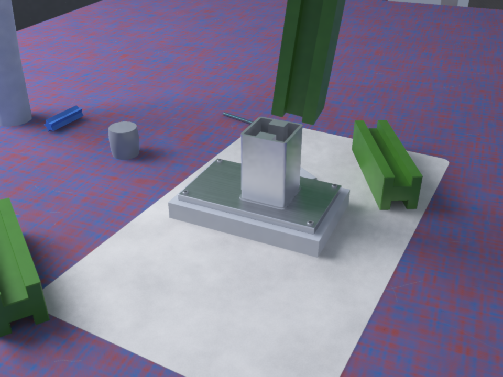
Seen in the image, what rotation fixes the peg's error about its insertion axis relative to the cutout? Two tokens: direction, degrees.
clockwise 5
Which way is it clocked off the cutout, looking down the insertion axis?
Counterclockwise
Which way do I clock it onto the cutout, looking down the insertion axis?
Clockwise
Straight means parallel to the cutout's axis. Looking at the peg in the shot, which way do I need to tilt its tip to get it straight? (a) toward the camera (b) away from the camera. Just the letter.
a
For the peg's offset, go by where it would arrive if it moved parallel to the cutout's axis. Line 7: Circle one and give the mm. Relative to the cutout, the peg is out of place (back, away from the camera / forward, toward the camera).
Forward, toward the camera, 8.0 mm
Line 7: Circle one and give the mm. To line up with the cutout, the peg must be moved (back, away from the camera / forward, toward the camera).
Back, away from the camera, 8.0 mm
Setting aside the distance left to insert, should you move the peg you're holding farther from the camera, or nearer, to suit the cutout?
Farther
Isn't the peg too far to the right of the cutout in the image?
Yes
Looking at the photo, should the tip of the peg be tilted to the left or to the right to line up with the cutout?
To the right.
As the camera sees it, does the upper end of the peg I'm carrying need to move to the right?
No
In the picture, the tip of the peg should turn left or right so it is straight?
right
